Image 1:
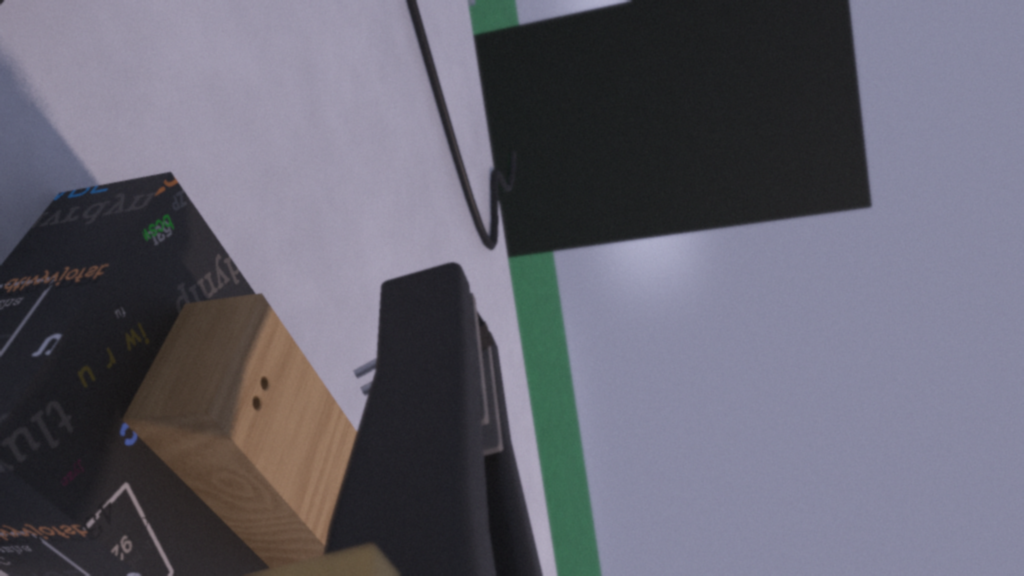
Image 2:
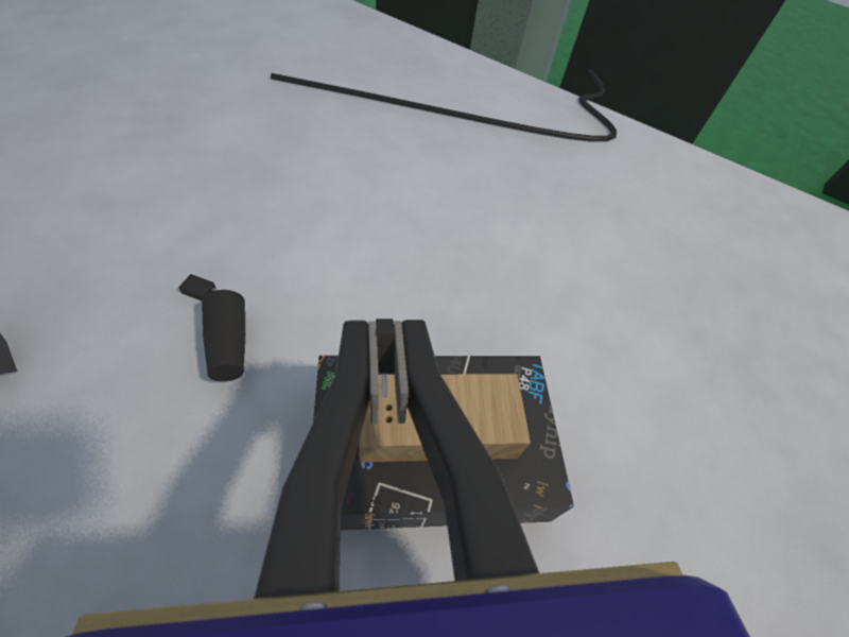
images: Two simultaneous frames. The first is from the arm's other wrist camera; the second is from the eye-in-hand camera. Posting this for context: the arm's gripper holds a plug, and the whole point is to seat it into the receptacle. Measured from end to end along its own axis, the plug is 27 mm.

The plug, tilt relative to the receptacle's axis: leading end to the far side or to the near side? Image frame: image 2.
Near side
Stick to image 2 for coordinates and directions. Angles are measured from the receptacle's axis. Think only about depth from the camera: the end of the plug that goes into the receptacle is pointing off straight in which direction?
Toward the camera
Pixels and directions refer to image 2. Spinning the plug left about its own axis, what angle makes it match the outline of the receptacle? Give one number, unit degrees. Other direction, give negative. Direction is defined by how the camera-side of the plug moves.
+2
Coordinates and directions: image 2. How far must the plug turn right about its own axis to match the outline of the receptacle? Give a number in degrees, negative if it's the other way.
-2
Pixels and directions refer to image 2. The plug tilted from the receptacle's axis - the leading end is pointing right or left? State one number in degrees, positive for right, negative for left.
+3
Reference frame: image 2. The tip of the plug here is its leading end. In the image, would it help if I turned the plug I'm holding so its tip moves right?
No
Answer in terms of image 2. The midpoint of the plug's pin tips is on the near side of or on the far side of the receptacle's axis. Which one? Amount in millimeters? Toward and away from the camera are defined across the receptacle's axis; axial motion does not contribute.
Near side, 2.3 mm
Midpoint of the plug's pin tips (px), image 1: [358, 383]
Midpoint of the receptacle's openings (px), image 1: [261, 392]
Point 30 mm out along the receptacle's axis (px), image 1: [396, 379]
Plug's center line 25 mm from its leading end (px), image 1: [472, 320]
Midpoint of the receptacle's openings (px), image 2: [388, 413]
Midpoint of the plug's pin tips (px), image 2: [384, 392]
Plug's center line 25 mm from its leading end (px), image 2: [385, 329]
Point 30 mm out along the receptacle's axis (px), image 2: [391, 378]
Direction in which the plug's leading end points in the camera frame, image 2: [-0.04, 0.91, 0.41]
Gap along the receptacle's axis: 23.6 mm
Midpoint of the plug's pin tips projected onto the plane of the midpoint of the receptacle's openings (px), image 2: [383, 418]
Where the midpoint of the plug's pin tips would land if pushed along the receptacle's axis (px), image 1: [252, 393]
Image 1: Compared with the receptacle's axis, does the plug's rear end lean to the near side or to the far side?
Far side
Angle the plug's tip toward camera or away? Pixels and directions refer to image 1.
away
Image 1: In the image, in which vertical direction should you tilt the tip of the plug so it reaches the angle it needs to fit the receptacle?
Up
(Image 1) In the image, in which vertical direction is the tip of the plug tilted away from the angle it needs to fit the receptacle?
Down
